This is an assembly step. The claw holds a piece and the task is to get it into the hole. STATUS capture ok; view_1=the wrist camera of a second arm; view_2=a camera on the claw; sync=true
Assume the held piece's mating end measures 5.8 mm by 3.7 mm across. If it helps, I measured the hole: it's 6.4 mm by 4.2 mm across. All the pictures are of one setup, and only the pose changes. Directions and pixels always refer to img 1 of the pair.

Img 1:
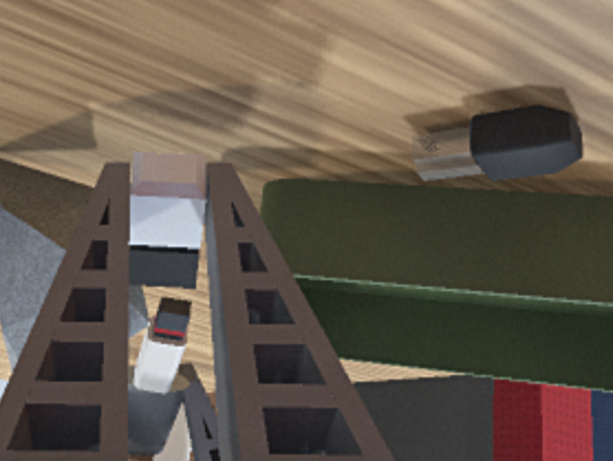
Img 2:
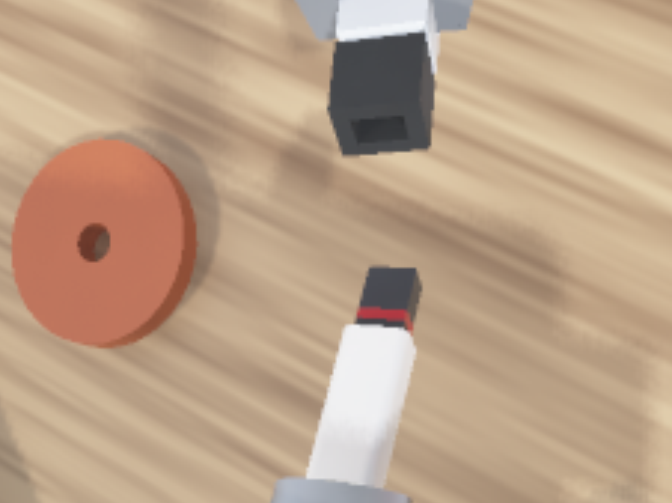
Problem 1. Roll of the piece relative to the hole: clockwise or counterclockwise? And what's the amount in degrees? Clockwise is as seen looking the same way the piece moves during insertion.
2° counterclockwise

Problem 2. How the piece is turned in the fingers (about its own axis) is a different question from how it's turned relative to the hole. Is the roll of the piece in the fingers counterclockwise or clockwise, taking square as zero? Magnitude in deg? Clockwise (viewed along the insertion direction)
18° counterclockwise

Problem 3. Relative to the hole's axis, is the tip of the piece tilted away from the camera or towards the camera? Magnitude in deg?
2° away

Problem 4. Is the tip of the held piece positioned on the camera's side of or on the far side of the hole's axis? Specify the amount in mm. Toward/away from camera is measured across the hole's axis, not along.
3.6 mm to the far side

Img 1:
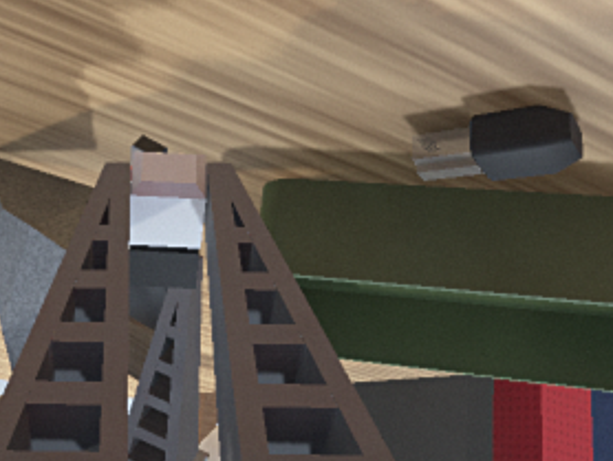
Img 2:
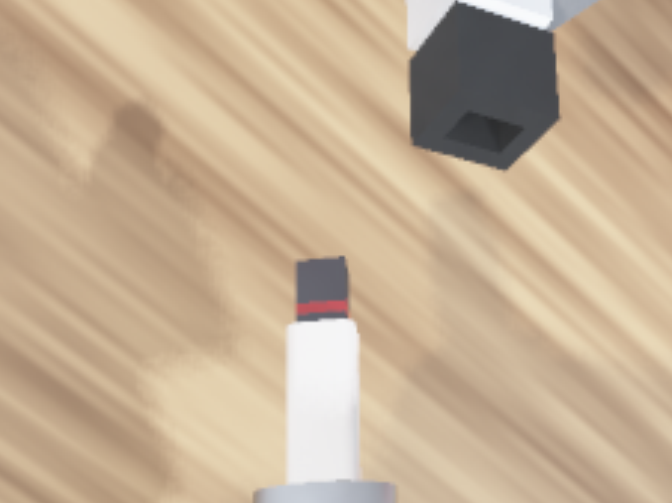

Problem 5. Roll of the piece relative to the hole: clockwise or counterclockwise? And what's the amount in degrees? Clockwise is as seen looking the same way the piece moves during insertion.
33° counterclockwise

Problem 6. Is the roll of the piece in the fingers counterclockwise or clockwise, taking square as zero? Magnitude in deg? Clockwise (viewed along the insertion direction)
11° counterclockwise

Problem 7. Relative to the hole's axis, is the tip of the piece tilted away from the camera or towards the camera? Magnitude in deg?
1° towards

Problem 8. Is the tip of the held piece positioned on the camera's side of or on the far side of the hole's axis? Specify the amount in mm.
27.9 mm to the far side
